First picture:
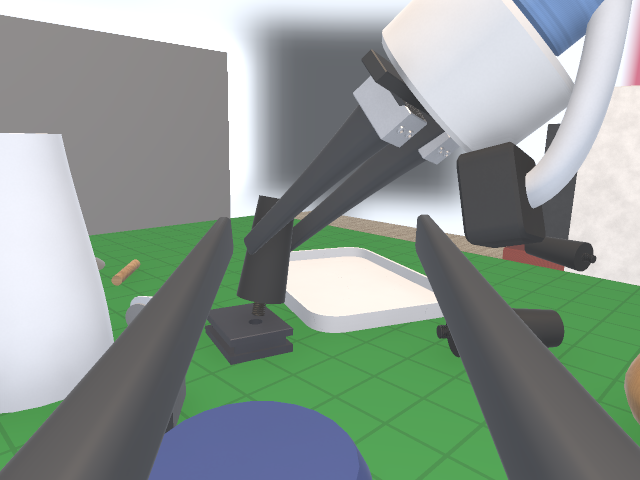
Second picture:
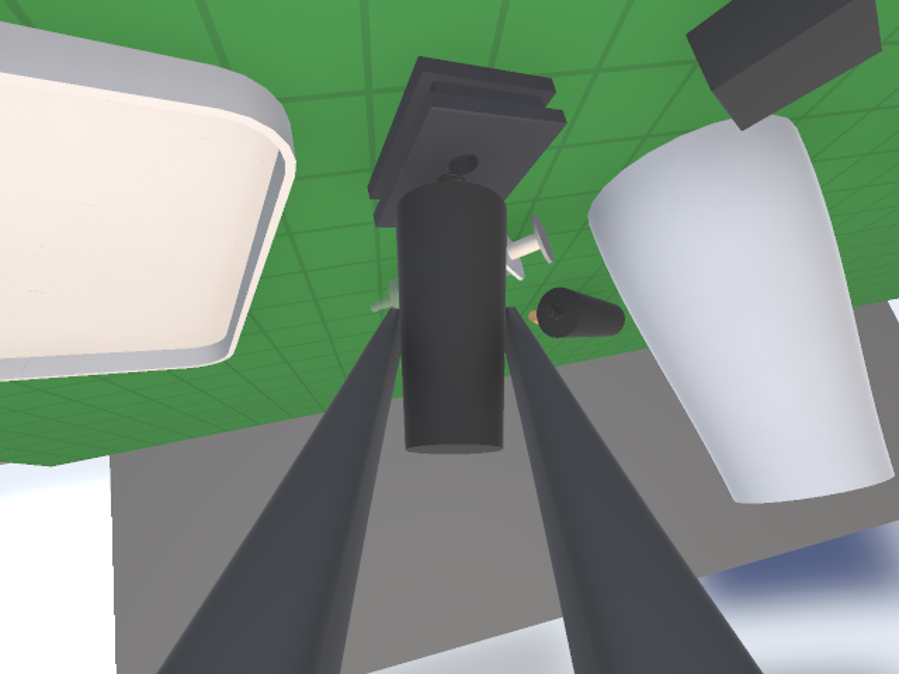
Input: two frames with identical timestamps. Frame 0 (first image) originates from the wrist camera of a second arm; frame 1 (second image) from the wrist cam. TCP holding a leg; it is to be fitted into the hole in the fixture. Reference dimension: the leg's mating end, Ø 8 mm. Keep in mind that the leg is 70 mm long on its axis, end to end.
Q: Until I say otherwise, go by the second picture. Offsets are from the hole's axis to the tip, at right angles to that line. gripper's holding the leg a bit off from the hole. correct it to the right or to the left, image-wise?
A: to the right

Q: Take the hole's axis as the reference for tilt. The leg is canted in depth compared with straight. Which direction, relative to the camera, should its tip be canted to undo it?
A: Toward the camera

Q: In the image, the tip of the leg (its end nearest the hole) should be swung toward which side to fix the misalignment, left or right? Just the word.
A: left

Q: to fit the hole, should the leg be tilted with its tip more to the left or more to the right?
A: left

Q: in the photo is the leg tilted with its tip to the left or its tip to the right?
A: right

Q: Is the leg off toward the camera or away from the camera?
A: away from the camera

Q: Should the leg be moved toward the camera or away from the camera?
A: toward the camera

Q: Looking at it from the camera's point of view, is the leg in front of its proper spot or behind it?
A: behind
